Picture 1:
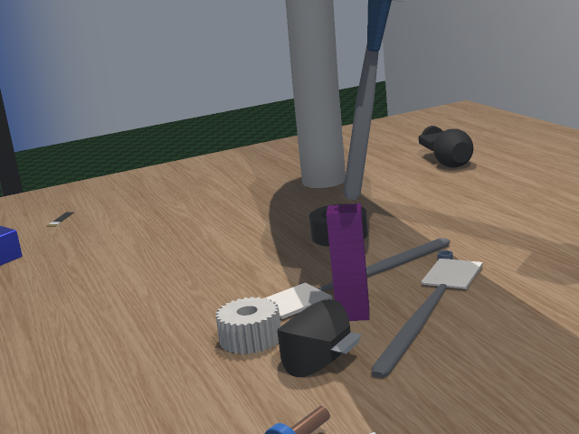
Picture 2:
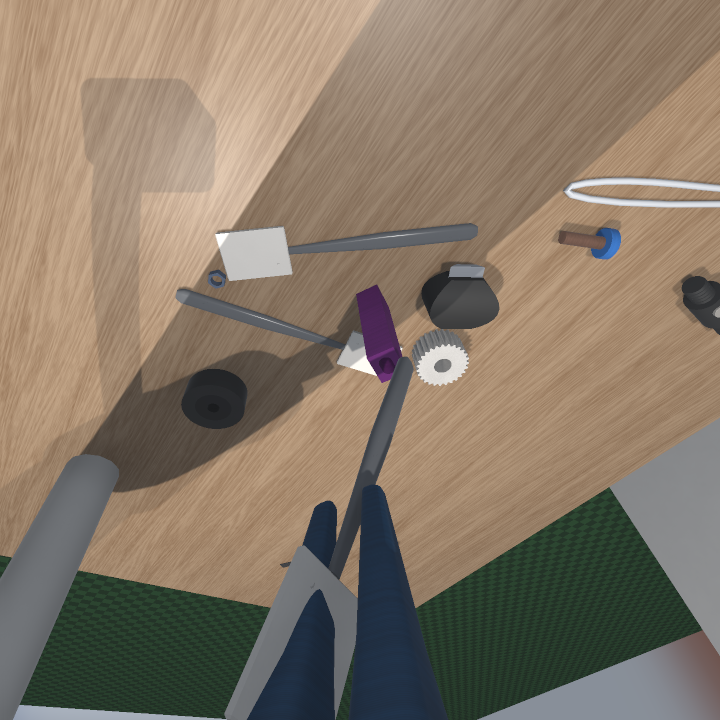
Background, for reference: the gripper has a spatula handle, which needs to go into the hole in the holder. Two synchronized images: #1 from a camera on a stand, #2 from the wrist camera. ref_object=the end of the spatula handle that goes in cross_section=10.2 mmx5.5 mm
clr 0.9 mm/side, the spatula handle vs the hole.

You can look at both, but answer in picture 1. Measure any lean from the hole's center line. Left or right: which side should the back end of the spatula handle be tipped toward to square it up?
Left
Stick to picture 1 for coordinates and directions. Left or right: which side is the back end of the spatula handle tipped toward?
Right
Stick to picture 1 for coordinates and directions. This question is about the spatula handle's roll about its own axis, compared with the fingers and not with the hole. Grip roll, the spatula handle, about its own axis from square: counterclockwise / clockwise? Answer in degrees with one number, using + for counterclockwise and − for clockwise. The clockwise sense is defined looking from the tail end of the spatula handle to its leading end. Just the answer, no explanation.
+9
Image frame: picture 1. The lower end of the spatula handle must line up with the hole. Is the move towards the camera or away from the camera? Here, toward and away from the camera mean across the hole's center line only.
away
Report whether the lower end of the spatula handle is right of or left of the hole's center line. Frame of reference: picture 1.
right
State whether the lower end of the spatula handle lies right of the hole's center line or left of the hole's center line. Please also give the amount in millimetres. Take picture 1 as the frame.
4.7 mm right
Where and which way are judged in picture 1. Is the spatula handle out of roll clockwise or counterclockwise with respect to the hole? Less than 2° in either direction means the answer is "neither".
counterclockwise
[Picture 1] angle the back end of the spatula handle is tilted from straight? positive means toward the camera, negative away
-17°
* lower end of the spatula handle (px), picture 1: (351, 199)
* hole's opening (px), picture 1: (343, 208)
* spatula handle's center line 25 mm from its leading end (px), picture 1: (357, 156)
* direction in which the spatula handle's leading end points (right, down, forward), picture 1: [-0.14, 0.99, 0.06]
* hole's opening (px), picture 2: (387, 365)
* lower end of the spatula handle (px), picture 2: (407, 361)
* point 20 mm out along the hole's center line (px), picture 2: (392, 390)
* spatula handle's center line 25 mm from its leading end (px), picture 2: (397, 390)
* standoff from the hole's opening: 9.8 mm
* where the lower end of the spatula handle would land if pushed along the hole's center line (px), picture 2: (404, 349)
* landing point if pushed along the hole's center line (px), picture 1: (352, 215)
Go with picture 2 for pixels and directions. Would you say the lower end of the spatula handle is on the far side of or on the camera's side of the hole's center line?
camera's side
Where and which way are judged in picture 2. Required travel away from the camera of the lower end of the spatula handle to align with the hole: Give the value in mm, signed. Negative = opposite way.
+7.8
